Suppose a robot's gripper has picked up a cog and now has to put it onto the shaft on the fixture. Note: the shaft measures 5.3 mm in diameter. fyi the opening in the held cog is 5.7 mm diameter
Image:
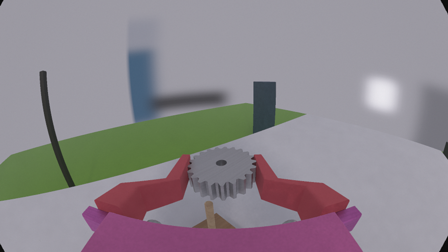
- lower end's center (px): (222, 176)
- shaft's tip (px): (208, 202)
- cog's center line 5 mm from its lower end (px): (221, 169)
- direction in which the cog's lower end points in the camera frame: [0.08, 0.94, 0.33]
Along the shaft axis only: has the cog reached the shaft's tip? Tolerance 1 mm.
no
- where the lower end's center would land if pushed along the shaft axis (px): (223, 202)
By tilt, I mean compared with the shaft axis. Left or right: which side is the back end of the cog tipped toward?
Left
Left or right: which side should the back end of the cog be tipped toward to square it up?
Right
